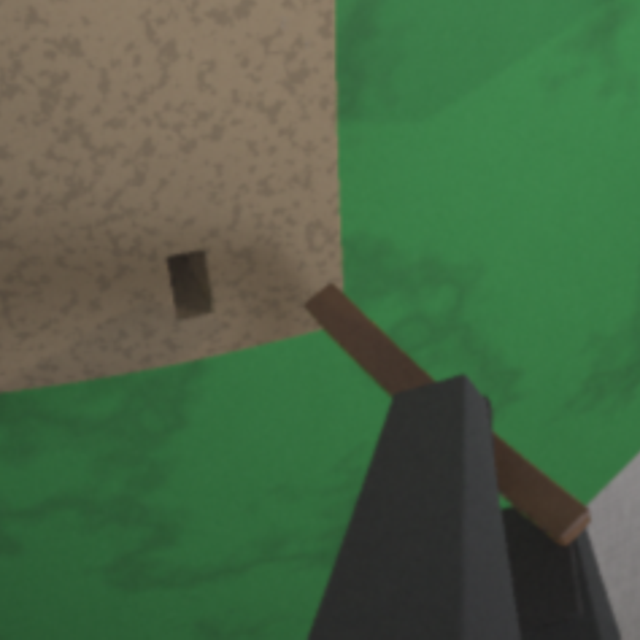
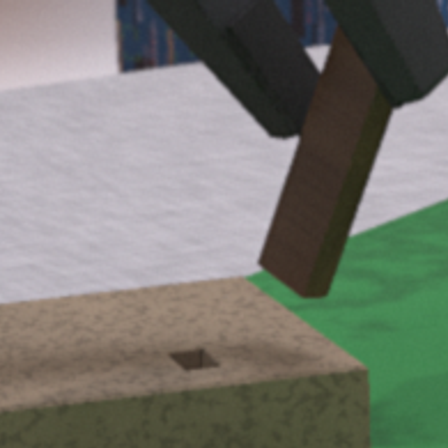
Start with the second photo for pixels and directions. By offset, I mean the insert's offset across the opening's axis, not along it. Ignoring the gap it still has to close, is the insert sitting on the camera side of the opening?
No

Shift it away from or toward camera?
Toward

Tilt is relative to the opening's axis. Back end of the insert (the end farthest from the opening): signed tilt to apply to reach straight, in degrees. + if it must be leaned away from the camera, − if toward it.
10°

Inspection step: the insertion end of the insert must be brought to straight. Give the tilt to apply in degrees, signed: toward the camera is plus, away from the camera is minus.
10°

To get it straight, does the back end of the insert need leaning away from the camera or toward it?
Away from the camera

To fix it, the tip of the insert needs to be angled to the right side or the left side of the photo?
It needs to be angled to the right side.

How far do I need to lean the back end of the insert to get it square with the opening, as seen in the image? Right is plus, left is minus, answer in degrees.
-19°

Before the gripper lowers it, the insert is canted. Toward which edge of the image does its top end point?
Right

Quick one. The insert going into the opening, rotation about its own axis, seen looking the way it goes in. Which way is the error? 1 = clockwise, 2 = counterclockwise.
2

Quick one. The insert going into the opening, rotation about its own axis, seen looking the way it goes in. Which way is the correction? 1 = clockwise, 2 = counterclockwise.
1

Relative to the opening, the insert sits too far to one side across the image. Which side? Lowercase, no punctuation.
right

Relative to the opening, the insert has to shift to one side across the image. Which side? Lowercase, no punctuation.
left

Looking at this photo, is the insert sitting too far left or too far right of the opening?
It's sitting too far right.
